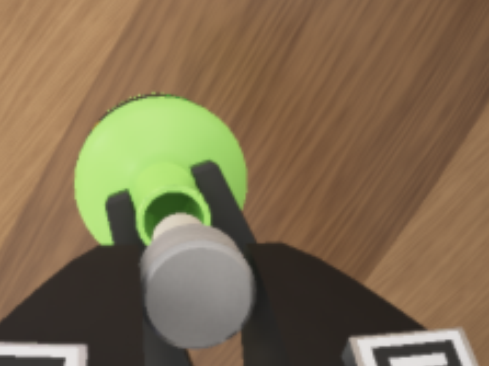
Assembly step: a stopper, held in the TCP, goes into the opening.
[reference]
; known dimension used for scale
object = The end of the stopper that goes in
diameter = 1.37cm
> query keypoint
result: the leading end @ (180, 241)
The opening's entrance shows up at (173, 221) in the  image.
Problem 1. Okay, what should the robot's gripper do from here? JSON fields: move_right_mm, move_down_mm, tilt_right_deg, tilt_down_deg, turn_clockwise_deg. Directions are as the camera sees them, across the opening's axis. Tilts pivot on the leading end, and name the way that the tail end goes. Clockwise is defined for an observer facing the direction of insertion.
{"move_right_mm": 0.0, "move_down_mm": 0.0, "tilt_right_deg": 0, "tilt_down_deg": 0, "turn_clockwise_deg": 0}
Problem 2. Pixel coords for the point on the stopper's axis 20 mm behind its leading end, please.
(190, 270)
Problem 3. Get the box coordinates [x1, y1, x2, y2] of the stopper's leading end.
[152, 213, 208, 267]
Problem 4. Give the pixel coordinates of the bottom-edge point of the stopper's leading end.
(179, 267)
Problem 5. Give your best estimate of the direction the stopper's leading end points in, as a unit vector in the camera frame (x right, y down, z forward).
[-0.02, -0.12, 0.99]
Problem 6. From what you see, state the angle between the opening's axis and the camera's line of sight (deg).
15
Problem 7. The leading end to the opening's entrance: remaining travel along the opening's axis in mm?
Unclear from nearly end-on: roughly 3 to 20 mm. A look from the side would help.
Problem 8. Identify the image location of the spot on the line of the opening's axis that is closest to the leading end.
(180, 241)
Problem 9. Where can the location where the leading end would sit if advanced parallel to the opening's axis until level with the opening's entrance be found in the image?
(173, 221)
